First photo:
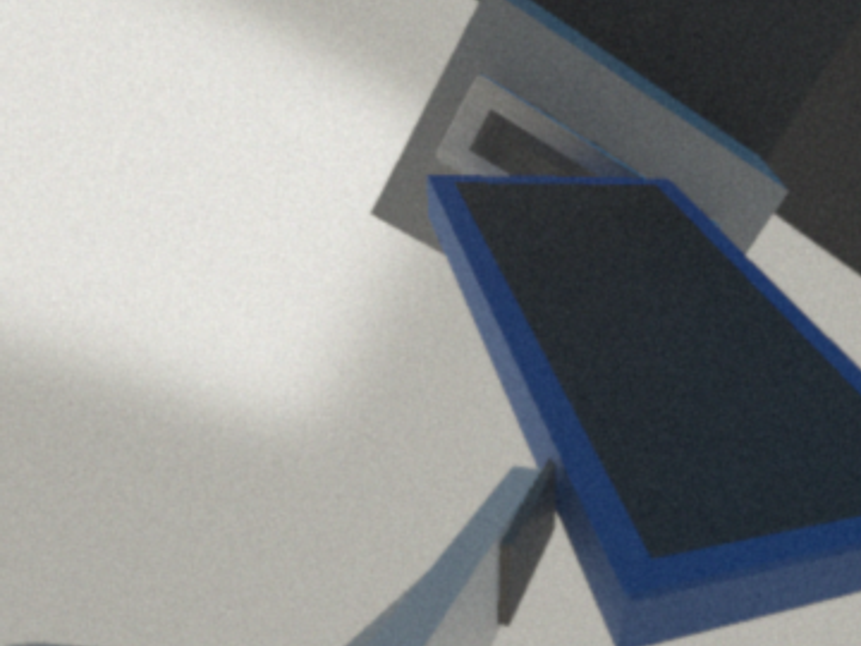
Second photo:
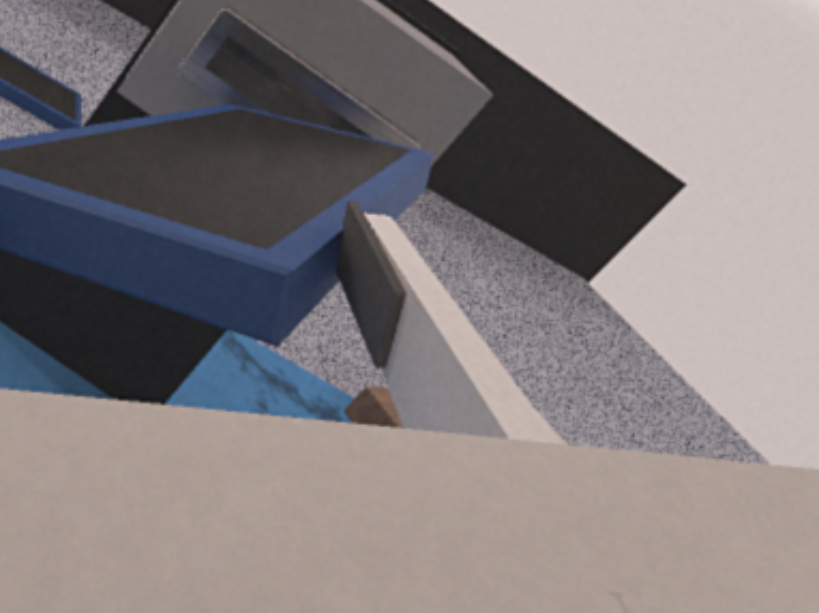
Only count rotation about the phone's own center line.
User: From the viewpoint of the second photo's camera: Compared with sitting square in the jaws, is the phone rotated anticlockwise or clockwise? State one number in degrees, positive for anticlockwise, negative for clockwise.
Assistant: -3
